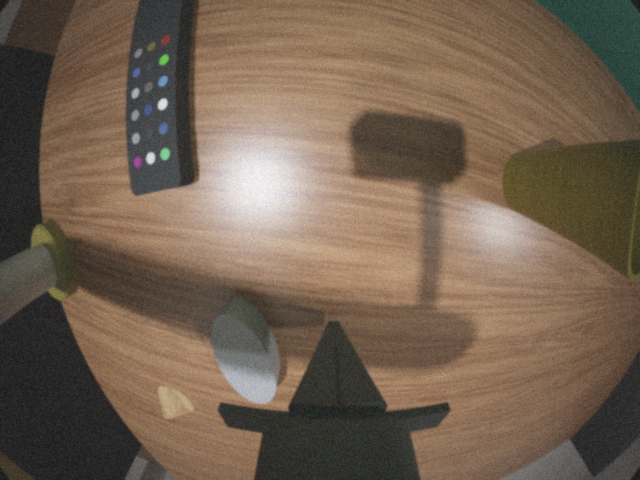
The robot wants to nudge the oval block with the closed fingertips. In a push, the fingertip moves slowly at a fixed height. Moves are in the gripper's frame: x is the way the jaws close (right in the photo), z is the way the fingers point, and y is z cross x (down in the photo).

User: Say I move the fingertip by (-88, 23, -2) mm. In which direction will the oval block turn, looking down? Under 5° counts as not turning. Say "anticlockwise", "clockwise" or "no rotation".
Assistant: anticlockwise
